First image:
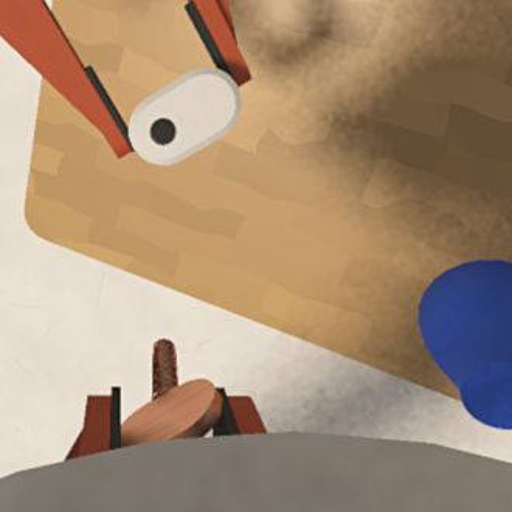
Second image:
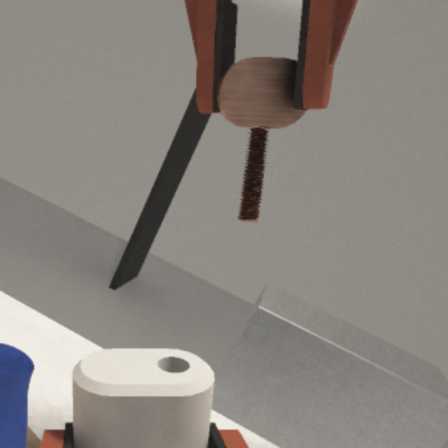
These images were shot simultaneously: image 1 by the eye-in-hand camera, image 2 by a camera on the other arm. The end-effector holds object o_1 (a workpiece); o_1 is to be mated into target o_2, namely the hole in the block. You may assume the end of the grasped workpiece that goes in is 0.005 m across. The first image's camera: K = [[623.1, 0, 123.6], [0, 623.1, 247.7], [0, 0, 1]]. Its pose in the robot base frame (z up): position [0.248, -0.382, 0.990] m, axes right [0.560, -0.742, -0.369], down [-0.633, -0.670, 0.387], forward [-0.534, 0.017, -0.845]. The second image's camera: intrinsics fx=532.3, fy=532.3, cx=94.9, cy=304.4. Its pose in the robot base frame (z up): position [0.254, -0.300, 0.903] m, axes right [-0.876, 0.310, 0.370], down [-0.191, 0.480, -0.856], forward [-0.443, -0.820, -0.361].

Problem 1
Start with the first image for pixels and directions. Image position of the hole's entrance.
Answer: (163, 131)
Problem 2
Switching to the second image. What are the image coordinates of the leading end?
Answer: (248, 220)
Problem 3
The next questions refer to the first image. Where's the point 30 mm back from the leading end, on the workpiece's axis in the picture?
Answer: (166, 433)
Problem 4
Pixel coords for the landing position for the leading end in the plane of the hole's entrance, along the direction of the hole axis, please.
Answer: (164, 322)
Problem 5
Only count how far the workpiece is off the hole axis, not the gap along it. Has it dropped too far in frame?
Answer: Yes
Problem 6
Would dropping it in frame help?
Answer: No
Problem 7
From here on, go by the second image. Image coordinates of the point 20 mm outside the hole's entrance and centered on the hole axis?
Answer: (180, 260)
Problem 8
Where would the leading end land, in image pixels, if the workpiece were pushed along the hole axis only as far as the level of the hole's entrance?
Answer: (240, 287)
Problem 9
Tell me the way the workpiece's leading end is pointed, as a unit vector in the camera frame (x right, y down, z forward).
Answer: [-0.03, 0.94, 0.33]
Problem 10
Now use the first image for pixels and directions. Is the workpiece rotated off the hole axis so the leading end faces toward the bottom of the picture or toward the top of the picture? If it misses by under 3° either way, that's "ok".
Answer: up
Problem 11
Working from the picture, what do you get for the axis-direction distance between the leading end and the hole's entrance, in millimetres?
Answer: 16.8 mm
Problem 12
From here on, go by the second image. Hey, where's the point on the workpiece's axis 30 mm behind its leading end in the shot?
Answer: (265, 81)
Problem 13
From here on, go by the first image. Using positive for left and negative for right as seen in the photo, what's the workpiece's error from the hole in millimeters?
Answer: -0.8 mm
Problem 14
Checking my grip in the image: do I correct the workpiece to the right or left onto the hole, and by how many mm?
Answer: Left, 0.8 mm
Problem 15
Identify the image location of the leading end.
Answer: (164, 348)
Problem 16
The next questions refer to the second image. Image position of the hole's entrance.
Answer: (173, 364)
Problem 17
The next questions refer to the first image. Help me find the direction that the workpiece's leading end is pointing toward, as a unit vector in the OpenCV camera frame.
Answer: [0.05, -0.29, 0.96]
